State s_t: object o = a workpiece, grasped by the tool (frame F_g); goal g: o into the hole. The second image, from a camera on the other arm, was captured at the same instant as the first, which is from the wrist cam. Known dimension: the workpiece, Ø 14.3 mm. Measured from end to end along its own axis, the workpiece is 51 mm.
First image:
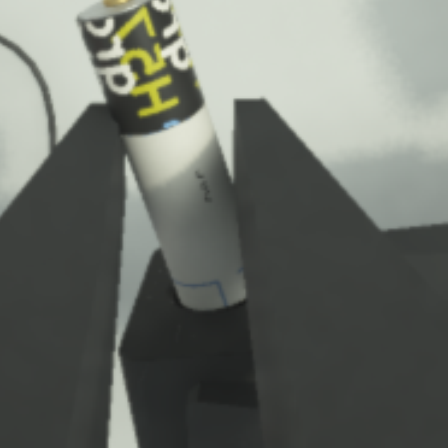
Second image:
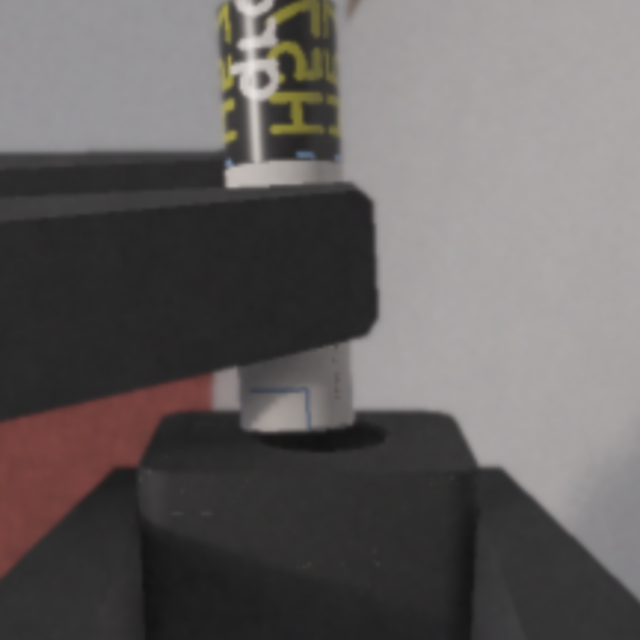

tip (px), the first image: (221, 286)
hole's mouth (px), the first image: (218, 284)
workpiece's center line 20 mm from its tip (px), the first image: (184, 180)
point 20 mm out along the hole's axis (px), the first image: (200, 174)
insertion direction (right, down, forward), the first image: [0.16, 0.93, 0.33]
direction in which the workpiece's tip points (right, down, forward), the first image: [0.32, 0.88, 0.34]
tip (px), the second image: (297, 426)
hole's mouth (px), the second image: (321, 434)
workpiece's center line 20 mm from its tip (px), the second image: (289, 264)
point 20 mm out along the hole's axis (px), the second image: (321, 273)
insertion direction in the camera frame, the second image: [0.00, 0.95, 0.32]
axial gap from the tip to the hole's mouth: 1.2 mm
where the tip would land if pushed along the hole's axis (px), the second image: (297, 436)
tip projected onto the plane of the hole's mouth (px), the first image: (222, 293)

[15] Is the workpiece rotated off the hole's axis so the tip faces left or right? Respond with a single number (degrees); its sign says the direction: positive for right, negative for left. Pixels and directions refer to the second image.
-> 3

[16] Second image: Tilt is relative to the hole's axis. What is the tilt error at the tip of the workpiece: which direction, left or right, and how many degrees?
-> Right, 3°

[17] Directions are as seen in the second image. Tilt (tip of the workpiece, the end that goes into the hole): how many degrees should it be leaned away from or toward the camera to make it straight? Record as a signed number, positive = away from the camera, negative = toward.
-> 9°

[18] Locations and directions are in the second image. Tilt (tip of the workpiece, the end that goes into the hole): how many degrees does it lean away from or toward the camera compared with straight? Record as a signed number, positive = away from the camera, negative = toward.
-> -9°

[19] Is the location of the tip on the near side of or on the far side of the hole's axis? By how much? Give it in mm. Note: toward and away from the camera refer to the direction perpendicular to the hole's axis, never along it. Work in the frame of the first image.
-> 3.1 mm to the near side

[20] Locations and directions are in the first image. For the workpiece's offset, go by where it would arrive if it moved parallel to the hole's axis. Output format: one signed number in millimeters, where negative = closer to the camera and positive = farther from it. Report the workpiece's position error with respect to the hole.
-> -3.1
